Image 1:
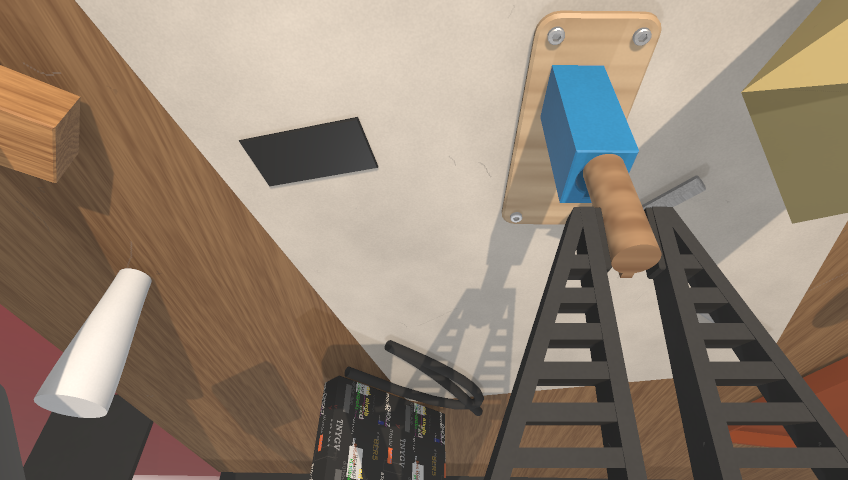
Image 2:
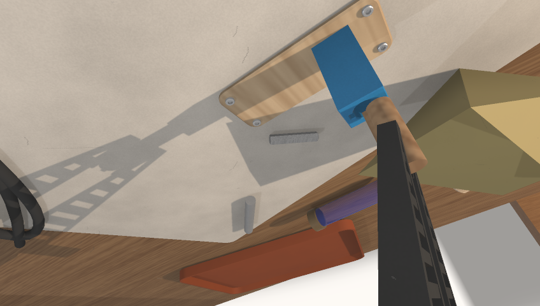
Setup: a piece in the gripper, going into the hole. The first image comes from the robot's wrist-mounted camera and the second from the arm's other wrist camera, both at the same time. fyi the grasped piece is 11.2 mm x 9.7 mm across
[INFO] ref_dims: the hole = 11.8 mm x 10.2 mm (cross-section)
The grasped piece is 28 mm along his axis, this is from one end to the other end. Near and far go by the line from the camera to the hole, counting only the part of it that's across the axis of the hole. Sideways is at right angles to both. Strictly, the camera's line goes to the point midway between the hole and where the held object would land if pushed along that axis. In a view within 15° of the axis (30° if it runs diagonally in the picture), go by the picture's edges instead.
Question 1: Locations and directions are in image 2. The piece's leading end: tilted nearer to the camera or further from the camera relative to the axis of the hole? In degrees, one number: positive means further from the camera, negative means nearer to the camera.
-1
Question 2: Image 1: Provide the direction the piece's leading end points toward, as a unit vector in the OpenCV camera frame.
[0.00, -0.76, 0.65]
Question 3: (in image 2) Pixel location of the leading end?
[378, 105]
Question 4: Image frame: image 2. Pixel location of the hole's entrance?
[366, 109]
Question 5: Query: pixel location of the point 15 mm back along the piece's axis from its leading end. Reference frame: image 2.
[395, 137]
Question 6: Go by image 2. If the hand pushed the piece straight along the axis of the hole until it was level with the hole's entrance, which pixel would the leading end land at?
[377, 103]
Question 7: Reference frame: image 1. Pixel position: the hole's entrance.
[597, 179]
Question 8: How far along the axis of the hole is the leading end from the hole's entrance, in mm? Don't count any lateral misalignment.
1.2 mm
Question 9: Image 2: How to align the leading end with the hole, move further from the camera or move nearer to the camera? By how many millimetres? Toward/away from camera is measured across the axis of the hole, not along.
0.2 mm further
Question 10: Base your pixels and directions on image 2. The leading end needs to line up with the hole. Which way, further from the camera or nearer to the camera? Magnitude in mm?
0.2 mm further
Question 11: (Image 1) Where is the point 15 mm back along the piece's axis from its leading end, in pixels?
[619, 214]
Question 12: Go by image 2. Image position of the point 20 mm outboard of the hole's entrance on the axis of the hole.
[387, 151]
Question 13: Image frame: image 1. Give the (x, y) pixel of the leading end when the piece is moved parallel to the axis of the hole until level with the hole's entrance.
[602, 166]
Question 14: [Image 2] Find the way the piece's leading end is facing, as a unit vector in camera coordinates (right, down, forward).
[-0.21, -0.81, 0.54]
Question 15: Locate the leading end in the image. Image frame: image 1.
[603, 169]
